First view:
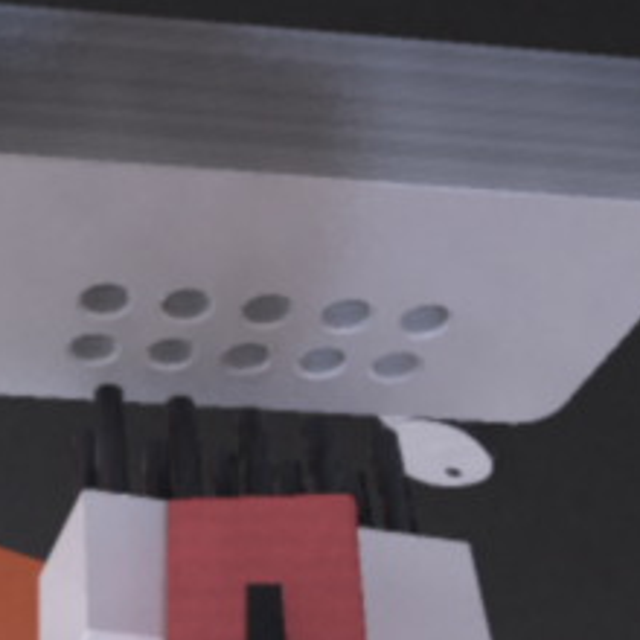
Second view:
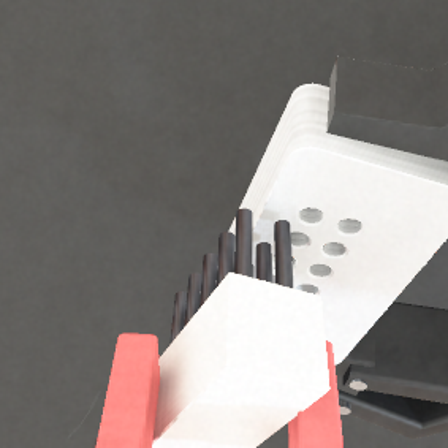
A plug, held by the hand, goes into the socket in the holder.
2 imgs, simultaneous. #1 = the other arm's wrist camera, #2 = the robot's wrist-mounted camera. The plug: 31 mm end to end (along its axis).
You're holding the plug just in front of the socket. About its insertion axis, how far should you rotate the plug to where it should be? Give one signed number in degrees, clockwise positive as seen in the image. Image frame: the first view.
-9°

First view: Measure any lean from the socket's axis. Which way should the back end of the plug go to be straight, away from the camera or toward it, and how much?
Away from the camera, 5 degrees.

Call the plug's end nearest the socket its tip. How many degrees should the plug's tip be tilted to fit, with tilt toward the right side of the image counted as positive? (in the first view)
2°

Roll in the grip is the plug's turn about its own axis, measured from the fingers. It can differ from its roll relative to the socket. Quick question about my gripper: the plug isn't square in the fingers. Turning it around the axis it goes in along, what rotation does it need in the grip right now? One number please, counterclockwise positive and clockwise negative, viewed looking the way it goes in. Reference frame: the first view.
23°

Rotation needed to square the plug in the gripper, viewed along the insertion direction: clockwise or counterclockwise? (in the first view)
Counterclockwise

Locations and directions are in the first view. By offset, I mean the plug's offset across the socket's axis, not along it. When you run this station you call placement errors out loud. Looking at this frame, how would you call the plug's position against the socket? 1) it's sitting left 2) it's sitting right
1

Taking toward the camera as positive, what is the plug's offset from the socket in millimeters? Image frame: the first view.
-15.1 mm

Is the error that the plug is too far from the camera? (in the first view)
Yes

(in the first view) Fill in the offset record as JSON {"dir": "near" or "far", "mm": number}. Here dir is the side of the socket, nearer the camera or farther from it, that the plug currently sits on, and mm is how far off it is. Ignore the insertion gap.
{"dir": "far", "mm": 15.1}
